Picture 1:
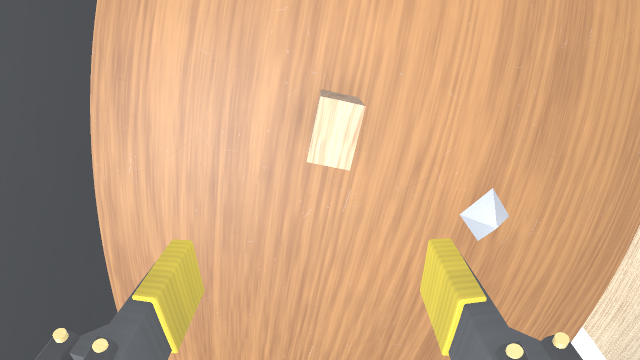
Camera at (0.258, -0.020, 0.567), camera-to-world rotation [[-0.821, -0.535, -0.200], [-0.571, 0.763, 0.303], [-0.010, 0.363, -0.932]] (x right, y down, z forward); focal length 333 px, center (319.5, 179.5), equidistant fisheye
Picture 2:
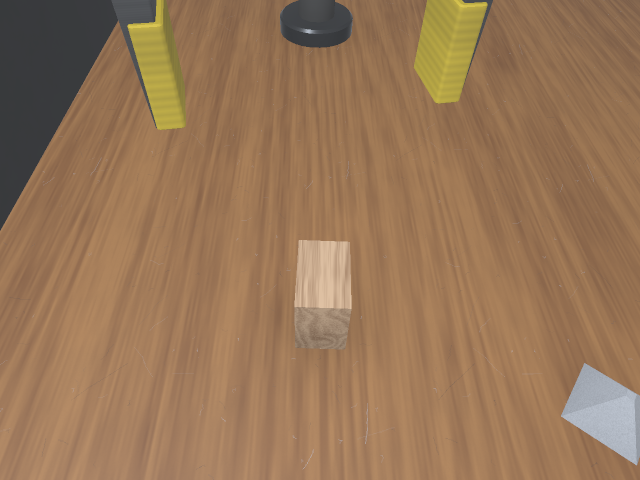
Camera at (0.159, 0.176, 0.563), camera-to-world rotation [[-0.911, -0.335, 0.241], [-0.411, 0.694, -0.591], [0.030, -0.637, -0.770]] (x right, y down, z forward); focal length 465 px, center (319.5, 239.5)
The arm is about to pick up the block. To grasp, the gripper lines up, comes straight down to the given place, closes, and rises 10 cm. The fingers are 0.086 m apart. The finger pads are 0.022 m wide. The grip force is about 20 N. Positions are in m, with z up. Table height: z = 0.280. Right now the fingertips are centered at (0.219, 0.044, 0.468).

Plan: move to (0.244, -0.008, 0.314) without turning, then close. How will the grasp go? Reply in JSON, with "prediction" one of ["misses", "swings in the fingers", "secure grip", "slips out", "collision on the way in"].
{"prediction": "slips out"}

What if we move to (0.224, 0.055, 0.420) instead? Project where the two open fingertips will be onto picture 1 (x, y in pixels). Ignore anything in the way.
(211, 221) and (377, 221)

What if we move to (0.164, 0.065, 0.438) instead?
(294, 311) and (451, 304)

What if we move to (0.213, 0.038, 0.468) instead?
(218, 265) and (443, 263)
